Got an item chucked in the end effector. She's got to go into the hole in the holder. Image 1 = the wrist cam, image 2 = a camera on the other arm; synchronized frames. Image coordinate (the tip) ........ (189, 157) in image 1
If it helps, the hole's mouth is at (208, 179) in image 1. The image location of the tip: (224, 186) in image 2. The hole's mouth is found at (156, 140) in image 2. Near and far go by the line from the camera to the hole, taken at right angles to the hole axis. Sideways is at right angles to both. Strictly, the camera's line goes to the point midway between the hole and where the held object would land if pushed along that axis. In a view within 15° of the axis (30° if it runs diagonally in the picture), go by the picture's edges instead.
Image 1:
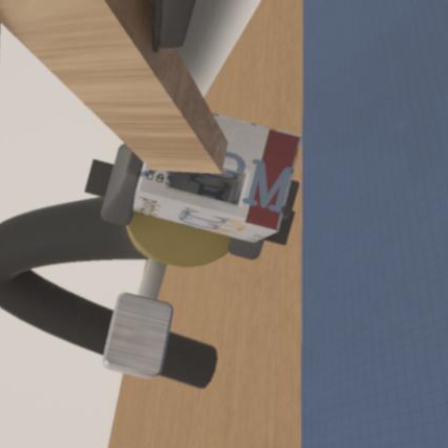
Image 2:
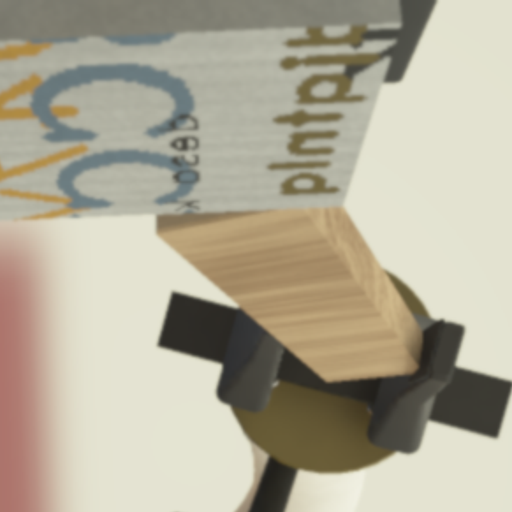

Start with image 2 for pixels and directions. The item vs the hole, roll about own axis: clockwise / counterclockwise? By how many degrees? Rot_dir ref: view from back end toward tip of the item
counterclockwise, 4°

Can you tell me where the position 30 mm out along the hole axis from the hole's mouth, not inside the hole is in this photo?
(168, 247)

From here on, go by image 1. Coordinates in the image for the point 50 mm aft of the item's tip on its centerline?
(124, 74)

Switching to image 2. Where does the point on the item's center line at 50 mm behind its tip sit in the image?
(326, 303)

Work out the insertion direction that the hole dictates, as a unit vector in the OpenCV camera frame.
[-0.02, -0.22, -0.98]

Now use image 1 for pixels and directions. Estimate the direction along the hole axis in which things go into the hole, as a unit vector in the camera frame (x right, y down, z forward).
[0.04, 0.08, 1.00]

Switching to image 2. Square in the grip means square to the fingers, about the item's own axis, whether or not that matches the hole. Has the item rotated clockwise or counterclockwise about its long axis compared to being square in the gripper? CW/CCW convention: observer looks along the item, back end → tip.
clockwise

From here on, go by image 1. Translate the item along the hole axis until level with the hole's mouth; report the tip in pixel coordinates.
(183, 169)

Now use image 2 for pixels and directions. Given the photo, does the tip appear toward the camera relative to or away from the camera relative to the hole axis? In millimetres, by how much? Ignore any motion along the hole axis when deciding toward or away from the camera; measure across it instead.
away, 1.4 mm

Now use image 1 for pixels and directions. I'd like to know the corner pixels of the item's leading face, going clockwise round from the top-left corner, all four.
(159, 142), (226, 144), (221, 172), (154, 169)

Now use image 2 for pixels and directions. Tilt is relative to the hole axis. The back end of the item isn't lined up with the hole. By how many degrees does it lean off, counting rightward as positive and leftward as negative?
+25°

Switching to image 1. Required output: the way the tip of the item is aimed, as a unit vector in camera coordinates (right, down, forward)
[0.45, 0.18, 0.88]

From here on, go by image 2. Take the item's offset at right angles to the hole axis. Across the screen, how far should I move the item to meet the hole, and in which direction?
9.0 mm to the left

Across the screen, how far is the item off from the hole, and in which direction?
9.0 mm to the right

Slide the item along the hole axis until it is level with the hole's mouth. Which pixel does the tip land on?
(226, 128)
